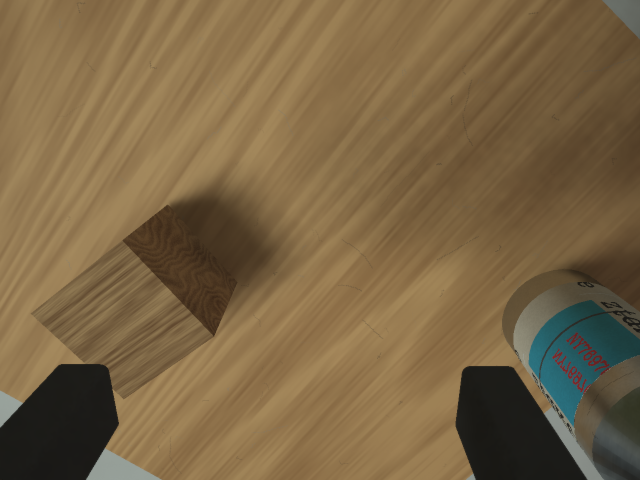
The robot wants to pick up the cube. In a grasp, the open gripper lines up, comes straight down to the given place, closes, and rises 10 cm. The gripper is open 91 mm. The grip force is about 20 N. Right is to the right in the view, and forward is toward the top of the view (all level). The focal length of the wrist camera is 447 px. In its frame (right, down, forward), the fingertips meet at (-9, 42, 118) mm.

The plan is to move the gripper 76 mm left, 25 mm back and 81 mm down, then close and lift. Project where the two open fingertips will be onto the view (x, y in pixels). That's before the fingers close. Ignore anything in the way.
(35, 323) and (235, 323)

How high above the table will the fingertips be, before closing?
29 mm

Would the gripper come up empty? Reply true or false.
false

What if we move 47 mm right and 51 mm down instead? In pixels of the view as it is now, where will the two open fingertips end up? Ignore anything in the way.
(300, 305) and (545, 306)

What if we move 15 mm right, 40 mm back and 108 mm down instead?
(246, 322) and (420, 323)

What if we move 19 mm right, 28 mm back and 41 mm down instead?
(224, 386) and (470, 387)

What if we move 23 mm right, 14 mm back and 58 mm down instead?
(242, 329) and (472, 330)
